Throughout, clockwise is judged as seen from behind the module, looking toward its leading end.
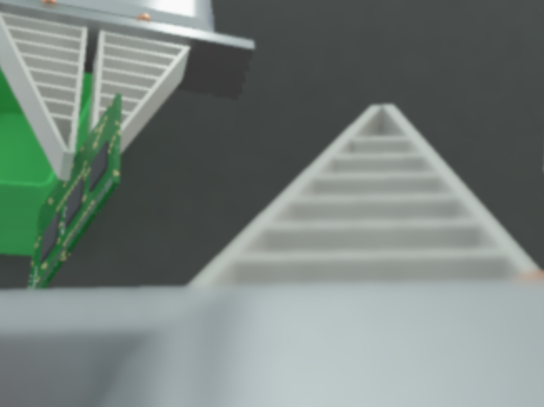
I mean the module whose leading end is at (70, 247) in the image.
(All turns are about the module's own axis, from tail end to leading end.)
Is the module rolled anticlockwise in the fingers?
yes
